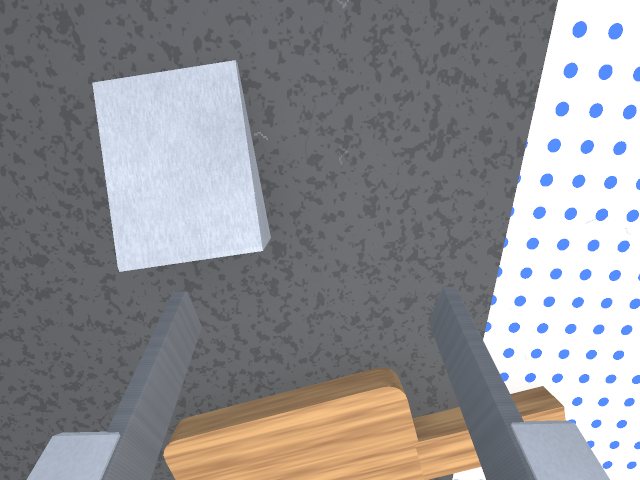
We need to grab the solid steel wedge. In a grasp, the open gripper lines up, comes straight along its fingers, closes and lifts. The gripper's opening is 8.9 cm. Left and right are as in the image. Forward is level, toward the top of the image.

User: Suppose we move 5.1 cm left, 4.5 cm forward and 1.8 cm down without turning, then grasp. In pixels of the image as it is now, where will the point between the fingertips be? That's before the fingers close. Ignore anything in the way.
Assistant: (183, 180)

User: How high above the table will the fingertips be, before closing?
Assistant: 1.5 cm

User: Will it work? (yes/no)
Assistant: yes

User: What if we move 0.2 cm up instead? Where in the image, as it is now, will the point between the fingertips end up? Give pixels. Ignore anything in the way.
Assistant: (315, 308)

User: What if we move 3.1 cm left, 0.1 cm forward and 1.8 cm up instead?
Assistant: (216, 330)

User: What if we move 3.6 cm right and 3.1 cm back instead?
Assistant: (406, 375)

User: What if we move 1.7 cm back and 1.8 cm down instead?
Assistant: (315, 322)

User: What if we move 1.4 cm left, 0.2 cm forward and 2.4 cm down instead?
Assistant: (283, 277)
